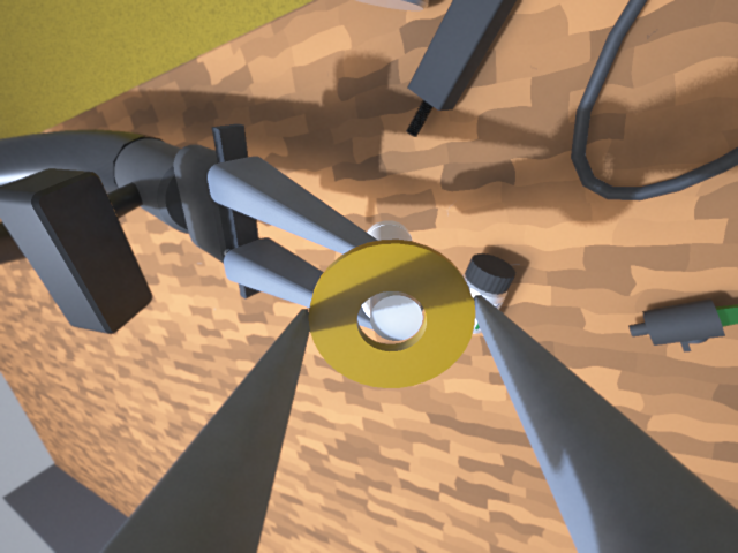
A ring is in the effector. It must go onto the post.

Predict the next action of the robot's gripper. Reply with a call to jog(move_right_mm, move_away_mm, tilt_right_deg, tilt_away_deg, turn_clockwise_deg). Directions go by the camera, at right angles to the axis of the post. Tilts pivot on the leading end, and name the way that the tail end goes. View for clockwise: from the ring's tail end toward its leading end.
jog(1.6, 1.6, 0, 0, 0)
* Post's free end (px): (396, 318)
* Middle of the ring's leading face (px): (391, 315)
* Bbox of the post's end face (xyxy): [370, 295, 422, 340]
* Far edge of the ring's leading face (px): (397, 379)
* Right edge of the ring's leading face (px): (472, 308)
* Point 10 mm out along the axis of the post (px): (398, 335)
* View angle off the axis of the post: 30.6°
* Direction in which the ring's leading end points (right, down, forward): [0.01, -0.41, 0.91]
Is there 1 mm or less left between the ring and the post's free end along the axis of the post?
Yes
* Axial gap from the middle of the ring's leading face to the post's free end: 0.2 mm
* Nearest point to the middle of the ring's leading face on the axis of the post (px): (396, 319)
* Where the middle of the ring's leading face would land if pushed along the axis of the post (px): (391, 315)
